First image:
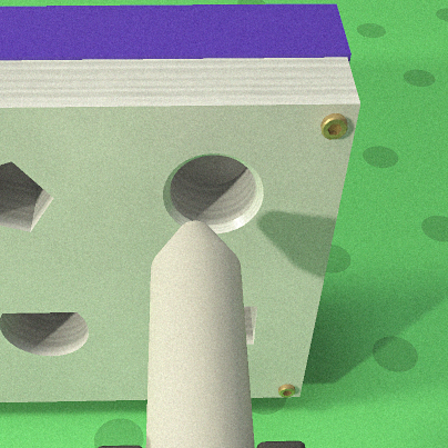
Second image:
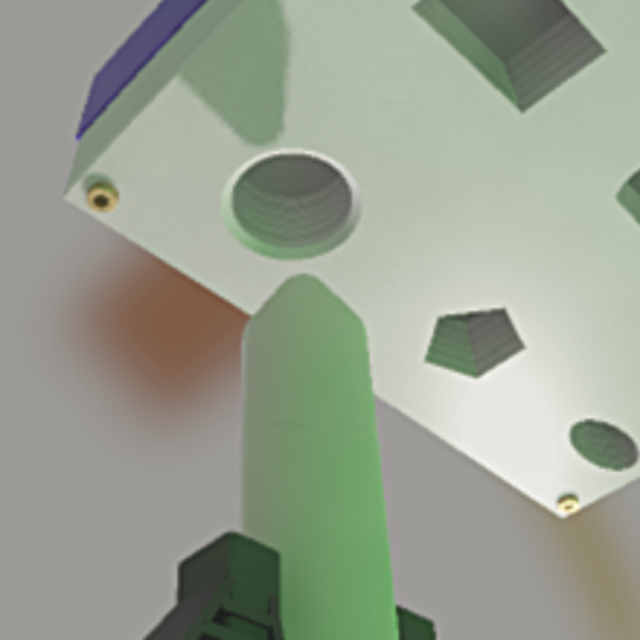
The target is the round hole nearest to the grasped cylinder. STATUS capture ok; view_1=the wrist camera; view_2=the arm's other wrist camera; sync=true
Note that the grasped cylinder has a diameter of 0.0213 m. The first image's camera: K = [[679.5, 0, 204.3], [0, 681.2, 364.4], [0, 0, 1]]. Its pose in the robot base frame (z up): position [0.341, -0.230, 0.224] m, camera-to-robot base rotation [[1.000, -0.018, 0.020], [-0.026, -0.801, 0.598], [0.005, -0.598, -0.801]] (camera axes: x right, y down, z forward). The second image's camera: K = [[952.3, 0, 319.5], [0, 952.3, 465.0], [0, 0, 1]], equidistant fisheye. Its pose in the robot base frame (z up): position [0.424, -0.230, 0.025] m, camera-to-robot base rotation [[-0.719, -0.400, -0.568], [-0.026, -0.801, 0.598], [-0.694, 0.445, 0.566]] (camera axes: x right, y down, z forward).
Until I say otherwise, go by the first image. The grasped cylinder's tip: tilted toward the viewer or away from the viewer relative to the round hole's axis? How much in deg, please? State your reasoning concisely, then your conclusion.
If it were straight, the grasped cylinder would be seen about 42° from end-on
It's seen about 44° from end-on
Its back end leans 44 - 42 = 2° away from the viewer, so its tip points toward the viewer
Final answer: 2 deg toward
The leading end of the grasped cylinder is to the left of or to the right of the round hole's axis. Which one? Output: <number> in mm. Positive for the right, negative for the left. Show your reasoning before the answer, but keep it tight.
Tip at (195, 233), round hole at (213, 196)
Gap along the axis ≈ 17.4 mm
Pushed straight in, it lands at (193, 187)
Its miss has a component of 19.1 px to the left
Scale that way ≈ 3.79 px/mm
Offset = 19.1 / 3.79 = 5.0 mm
Final answer: -5.0
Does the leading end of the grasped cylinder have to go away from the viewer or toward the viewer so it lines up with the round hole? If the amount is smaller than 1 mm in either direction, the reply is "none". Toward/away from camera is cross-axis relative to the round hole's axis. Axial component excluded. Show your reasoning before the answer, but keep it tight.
The first image: tip at (195, 233), round hole at (213, 196)
The second image: tip at (302, 291), round hole at (291, 207)
Let g be the gap along the axis, d the offset away from the first image's camera, and s the offset to the right in the first image
s ≈ -5.0 mm
In the first image it looks 8.6 mm out along the axis: 0.63 g + 0.77 d + 0.02 s = 8.6
In the second image it looks 15.1 mm out along the axis: 0.61 g - 0.6 d - 0.52 s = 15.1
Solving: g = 17.5 mm, d = -3.0 mm
Final answer: Away
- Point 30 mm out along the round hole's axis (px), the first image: (217, 278)
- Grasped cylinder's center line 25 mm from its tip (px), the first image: (196, 311)
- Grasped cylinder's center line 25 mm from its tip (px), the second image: (307, 394)
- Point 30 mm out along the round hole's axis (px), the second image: (292, 317)
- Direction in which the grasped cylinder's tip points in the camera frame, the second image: [-0.04, -0.79, 0.61]
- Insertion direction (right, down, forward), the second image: [-0.03, -0.80, 0.60]
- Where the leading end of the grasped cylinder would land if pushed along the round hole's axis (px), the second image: (301, 230)
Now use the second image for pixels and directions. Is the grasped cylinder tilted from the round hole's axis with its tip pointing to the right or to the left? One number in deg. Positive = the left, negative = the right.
1
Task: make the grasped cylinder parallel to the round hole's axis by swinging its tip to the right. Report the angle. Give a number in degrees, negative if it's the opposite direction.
1
